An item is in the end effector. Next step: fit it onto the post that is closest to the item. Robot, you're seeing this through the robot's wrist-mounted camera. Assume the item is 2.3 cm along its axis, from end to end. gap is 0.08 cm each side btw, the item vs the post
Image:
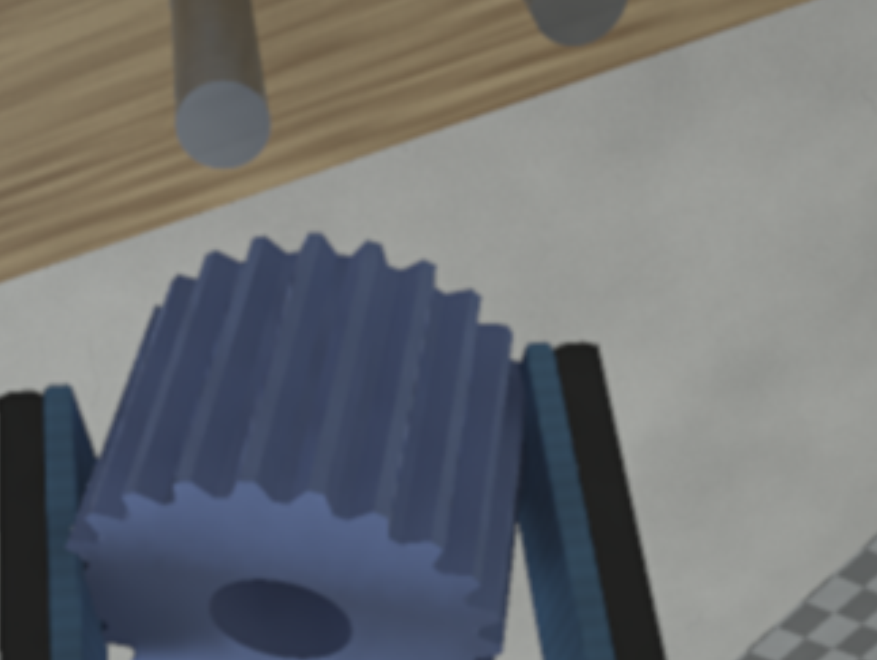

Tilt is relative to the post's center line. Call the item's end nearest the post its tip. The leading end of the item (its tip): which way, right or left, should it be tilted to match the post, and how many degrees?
Left, 17°
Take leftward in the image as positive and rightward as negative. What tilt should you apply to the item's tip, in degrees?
17°
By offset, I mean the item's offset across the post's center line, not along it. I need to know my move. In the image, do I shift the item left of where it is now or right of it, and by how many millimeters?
Left of it, 6.6 mm
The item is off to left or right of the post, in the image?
Right
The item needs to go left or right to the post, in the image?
Left
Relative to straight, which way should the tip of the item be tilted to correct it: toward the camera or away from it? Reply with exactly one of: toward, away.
away
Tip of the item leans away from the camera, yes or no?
No
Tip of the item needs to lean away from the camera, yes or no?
Yes
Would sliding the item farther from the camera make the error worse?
Yes
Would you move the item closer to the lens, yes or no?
Yes
